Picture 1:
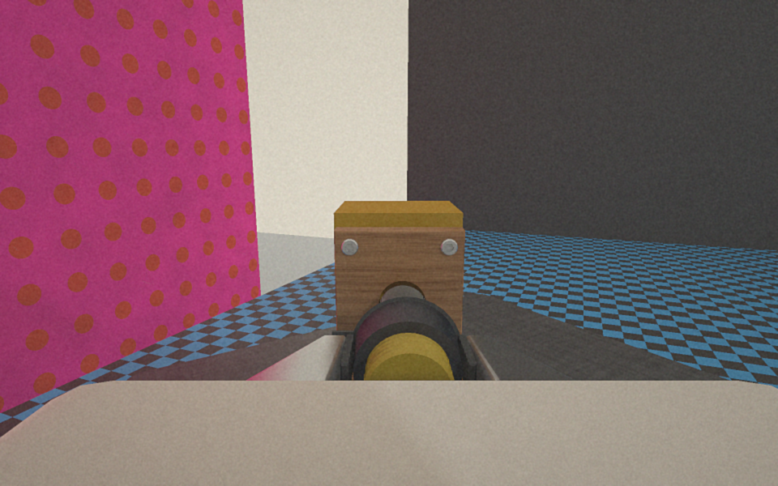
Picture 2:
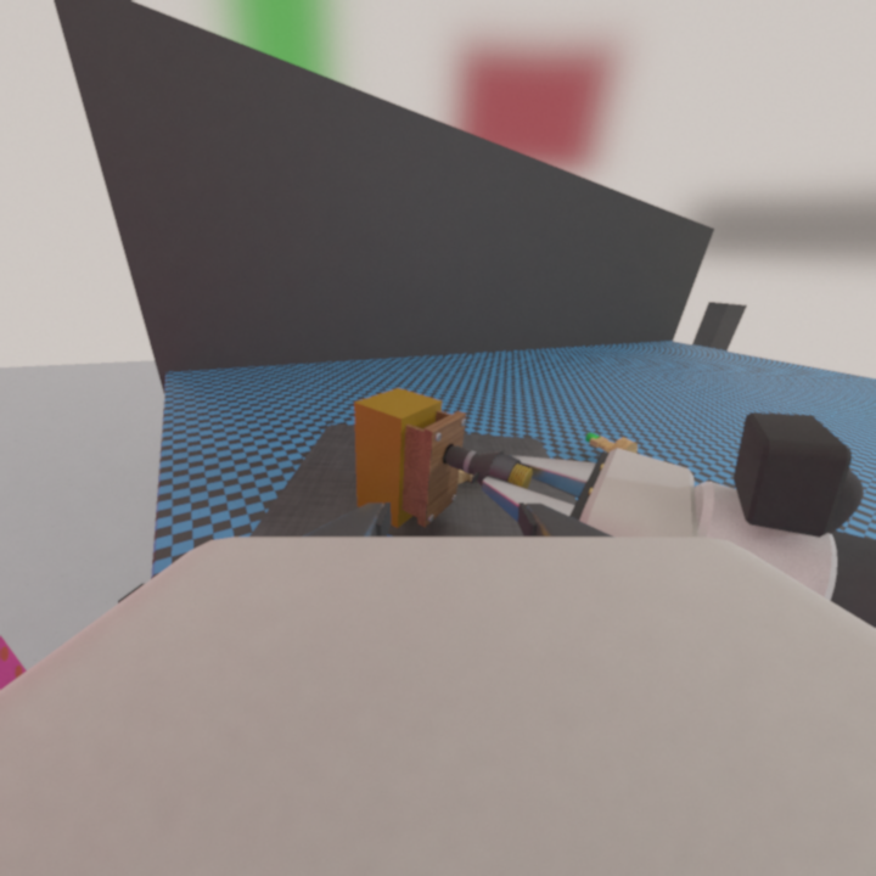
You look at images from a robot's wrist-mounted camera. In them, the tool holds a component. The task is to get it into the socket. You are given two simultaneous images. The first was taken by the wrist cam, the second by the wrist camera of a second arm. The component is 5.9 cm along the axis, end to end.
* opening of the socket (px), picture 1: [402, 303]
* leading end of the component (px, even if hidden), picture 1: [402, 305]
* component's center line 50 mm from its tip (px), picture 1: [407, 374]
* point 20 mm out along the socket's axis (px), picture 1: [404, 324]
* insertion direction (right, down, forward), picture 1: [0.00, -0.21, 0.98]
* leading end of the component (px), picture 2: [450, 454]
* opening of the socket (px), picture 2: [448, 453]
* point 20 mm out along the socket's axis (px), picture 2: [472, 462]
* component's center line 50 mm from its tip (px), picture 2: [514, 478]
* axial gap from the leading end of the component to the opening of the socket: 1.8 mm
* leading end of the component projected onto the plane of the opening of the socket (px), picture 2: [448, 453]
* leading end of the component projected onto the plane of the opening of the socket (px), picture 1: [402, 303]
